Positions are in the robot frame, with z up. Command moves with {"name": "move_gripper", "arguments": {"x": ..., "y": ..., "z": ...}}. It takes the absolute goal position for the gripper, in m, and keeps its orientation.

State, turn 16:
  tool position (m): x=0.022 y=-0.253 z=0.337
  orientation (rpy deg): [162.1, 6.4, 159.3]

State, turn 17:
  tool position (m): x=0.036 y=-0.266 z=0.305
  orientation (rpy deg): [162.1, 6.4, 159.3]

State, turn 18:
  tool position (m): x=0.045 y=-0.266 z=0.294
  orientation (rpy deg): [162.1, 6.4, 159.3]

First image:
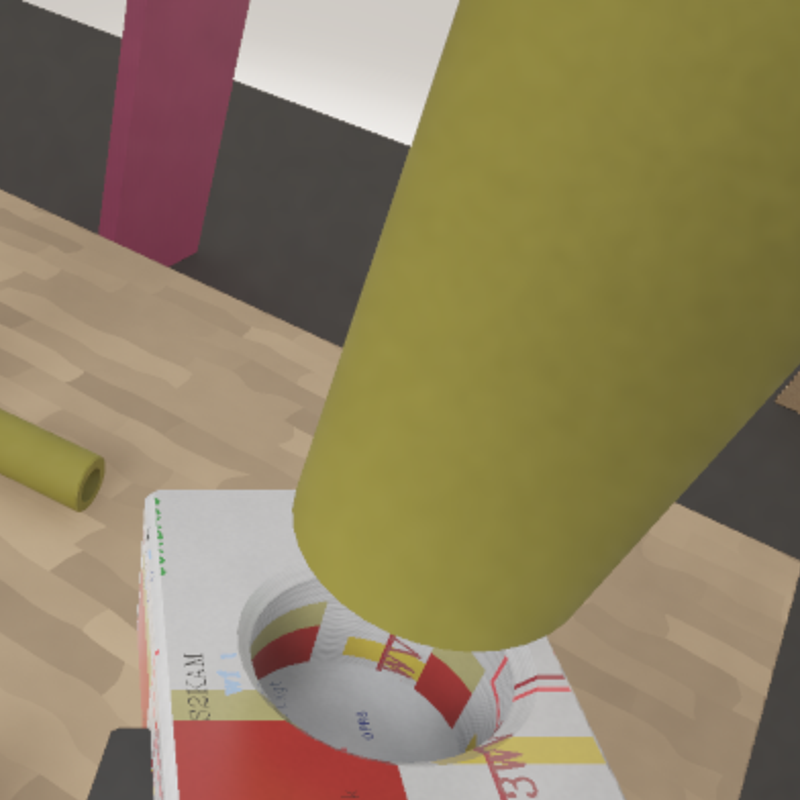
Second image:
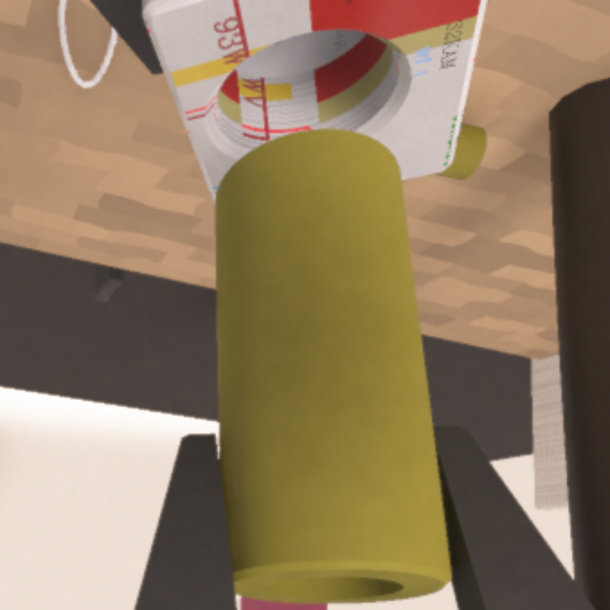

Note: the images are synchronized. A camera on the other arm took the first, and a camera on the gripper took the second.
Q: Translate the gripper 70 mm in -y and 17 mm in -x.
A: {"name": "move_gripper", "arguments": {"x": 0.028, "y": -0.336, "z": 0.294}}
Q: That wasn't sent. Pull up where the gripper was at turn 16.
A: x=0.022 y=-0.253 z=0.337
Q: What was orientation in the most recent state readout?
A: [162.1, 6.4, 159.3]
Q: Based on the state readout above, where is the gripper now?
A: x=0.045 y=-0.266 z=0.294
